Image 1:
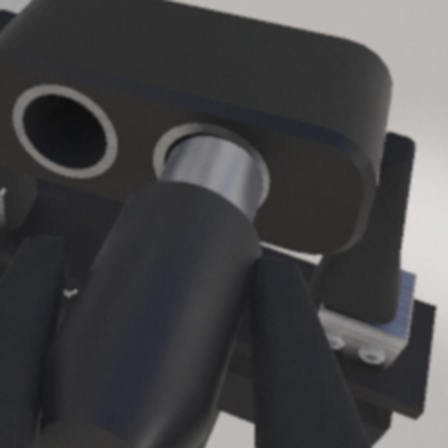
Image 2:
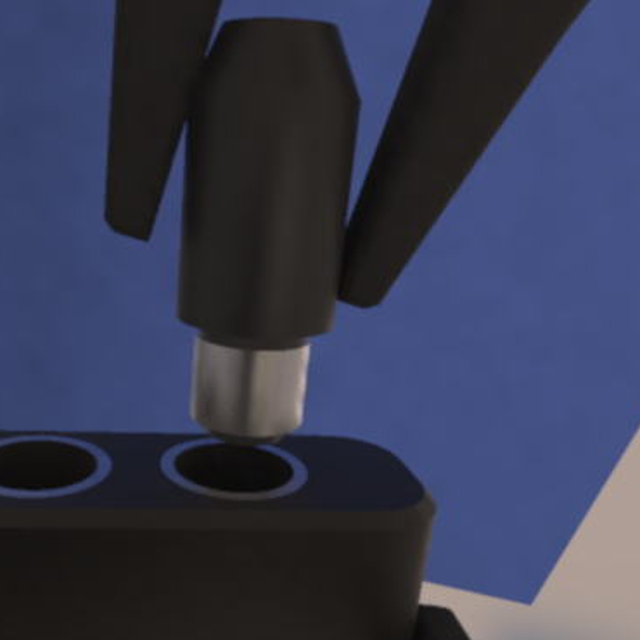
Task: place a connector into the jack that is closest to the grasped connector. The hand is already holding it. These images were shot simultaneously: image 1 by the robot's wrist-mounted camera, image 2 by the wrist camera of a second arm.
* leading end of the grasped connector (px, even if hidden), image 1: (218, 167)
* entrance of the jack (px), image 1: (210, 172)
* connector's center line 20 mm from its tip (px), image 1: (175, 272)
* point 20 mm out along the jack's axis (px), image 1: (167, 273)
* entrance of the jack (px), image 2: (233, 466)
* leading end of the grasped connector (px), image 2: (244, 430)
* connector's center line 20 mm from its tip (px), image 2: (258, 266)
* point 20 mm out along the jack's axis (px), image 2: (247, 299)
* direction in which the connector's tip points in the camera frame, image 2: [-0.04, 0.94, 0.33]
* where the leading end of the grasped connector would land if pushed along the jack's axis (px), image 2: (242, 453)
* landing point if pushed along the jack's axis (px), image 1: (224, 154)
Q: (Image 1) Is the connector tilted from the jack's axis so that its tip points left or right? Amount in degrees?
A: 0°
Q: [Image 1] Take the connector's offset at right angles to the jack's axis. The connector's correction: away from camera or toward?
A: Away from the camera.
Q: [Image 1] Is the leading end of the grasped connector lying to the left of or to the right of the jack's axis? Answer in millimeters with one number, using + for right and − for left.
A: 0.9
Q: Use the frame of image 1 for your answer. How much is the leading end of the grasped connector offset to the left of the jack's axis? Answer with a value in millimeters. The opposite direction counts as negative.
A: -0.9
